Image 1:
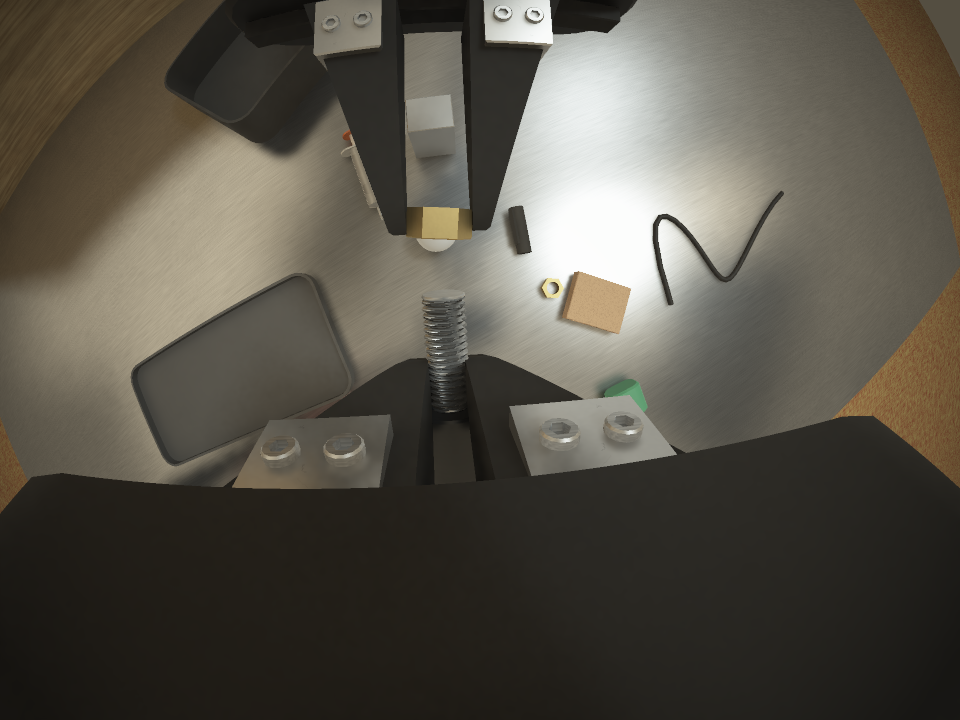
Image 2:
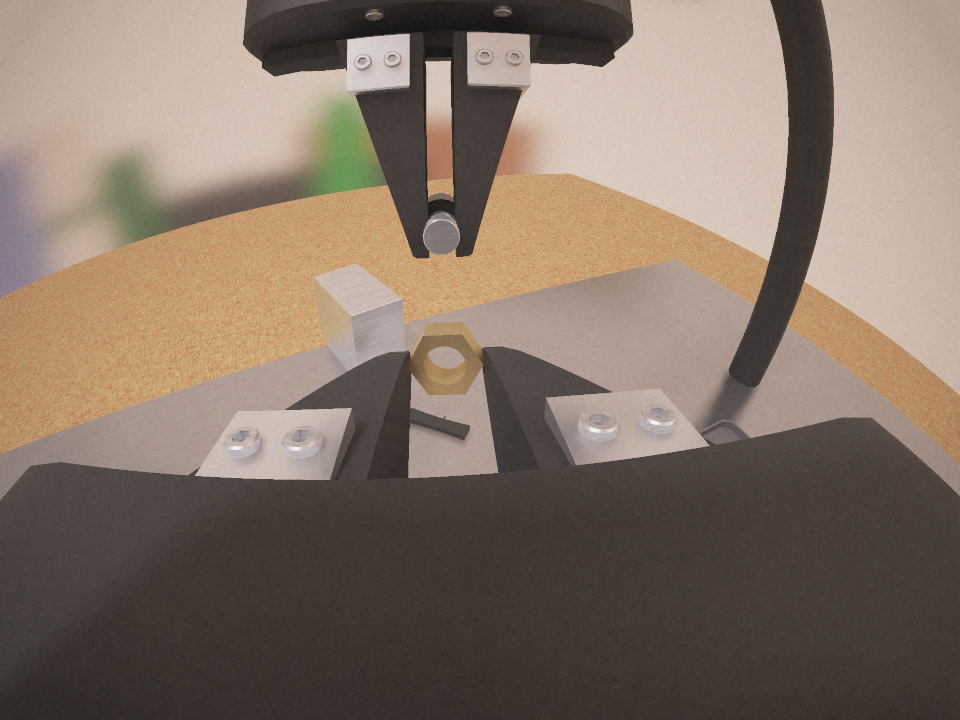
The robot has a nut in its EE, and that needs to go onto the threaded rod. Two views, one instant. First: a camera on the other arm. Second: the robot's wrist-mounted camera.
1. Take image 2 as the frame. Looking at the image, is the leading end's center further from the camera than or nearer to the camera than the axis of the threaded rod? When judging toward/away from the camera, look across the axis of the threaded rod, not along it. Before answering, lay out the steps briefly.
Image 2: leading end at (447, 351), threaded rod at (441, 237)
Image 1: leading end at (438, 238), threaded rod at (443, 293)
Let g be the gap along the axis, d the offset away from image 2's camera, and s the offset to the right in image 2
s ≈ 0.1 mm
In image 2 it looks 29.0 mm out along the axis: 0.15 g + 0.99 d = 29.0
In image 1 it looks 15.7 mm out along the axis: 0.98 g + 0.19 d = 15.7
Solving: g = 10.7 mm, d = 27.7 mm
So: further

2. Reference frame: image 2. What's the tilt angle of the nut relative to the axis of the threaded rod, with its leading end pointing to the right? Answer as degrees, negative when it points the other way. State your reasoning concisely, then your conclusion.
Leading end at (447, 351)
10 mm back along its center line: (444, 369)
If it were straight, that would be at (448, 368)
The difference has a component of 4.1 px to the left
At about 4.23 px/mm, that's 4.1 / 4.23 = 1.0 mm
Its back end leans asin(1.0 / 10) = 6° that way, so its leading end points to the right
So: 6

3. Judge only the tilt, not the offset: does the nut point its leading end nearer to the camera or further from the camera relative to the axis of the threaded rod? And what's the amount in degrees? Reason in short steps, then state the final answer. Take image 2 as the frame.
Leading end at (447, 351)
10 mm back along its center line: (444, 369)
If it were straight, that would be at (448, 368)
The difference has a component of 0.4 px further from the camera
At about 3.78 px/mm, that's 0.4 / 3.78 = 0.1 mm
Its back end leans asin(0.1 / 10) = 1° that way, so its leading end points nearer to the camera
So: 1° nearer
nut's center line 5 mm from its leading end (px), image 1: (439, 220)
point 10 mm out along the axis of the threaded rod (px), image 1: (440, 248)
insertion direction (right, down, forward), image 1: [0.03, 0.94, 0.35]
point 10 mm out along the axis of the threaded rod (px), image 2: (441, 243)
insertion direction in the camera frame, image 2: [-0.10, -0.43, 0.90]
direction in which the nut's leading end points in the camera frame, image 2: [0.00, -0.44, 0.90]
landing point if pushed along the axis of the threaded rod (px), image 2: (446, 335)
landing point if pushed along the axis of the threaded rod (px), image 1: (440, 274)

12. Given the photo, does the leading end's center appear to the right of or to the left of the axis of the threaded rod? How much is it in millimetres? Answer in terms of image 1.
0.3 mm left
